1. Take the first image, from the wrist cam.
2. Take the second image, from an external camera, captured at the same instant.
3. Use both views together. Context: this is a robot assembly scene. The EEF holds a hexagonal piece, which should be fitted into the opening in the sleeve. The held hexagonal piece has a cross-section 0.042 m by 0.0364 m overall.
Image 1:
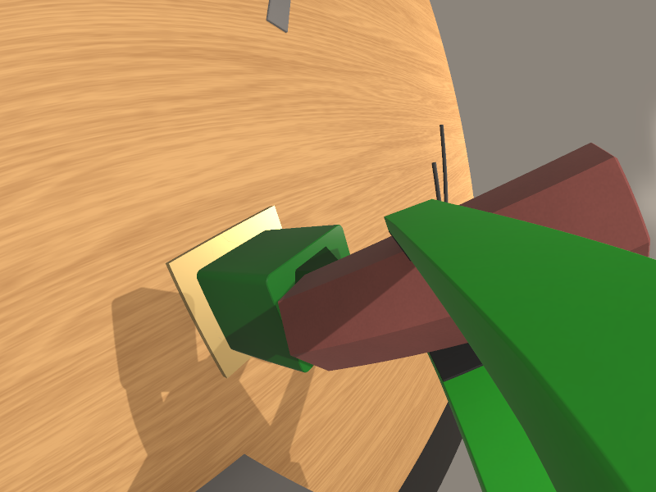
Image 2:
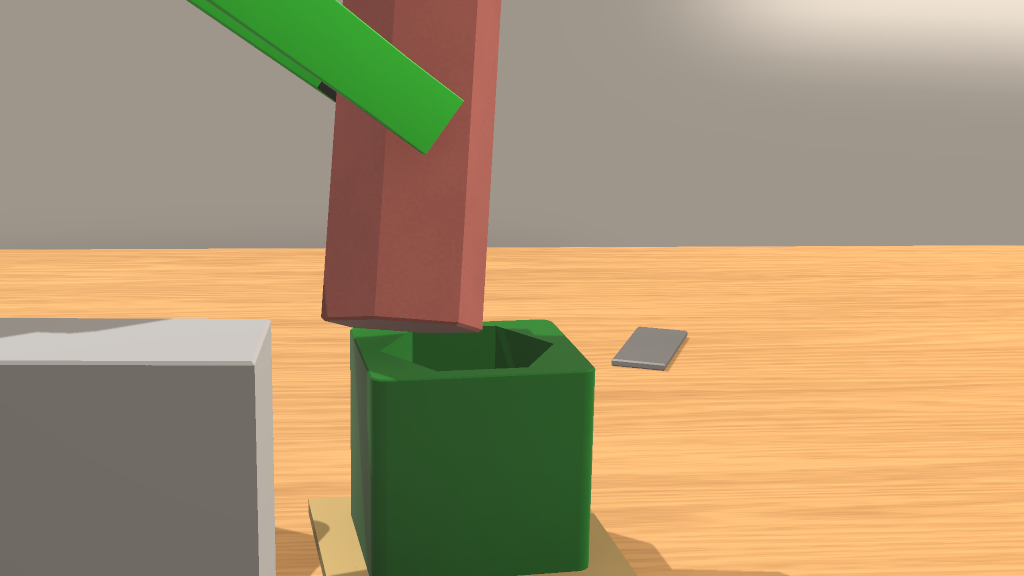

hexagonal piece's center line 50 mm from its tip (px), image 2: (414, 134)
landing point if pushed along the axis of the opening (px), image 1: (303, 321)
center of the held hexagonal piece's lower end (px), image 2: (402, 326)
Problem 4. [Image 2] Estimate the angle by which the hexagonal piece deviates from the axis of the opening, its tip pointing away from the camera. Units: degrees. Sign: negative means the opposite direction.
-19
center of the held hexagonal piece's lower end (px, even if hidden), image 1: (315, 323)
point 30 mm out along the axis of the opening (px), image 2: (469, 234)
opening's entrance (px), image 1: (324, 295)
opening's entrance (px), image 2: (467, 347)
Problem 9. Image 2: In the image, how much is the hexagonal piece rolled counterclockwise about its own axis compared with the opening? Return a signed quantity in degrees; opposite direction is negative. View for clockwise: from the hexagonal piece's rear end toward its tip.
2
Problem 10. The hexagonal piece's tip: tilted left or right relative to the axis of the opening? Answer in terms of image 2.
left
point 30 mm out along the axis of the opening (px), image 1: (381, 300)
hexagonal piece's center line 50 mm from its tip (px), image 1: (420, 289)
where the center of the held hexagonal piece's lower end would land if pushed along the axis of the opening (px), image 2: (402, 352)
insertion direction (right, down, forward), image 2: [-0.02, 0.97, 0.24]
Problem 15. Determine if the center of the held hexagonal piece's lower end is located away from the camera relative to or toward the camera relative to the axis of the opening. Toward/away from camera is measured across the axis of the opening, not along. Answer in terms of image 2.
toward
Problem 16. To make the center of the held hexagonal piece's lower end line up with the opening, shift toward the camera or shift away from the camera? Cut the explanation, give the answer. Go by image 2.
away
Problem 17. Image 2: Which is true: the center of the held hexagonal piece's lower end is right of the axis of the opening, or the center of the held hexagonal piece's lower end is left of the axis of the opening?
left
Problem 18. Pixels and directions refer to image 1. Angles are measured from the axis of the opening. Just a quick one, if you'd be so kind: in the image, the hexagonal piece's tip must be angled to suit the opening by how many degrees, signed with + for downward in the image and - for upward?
-19°
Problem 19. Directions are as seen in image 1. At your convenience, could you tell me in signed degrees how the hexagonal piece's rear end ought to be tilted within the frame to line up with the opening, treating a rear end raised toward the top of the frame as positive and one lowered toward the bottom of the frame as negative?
-19°
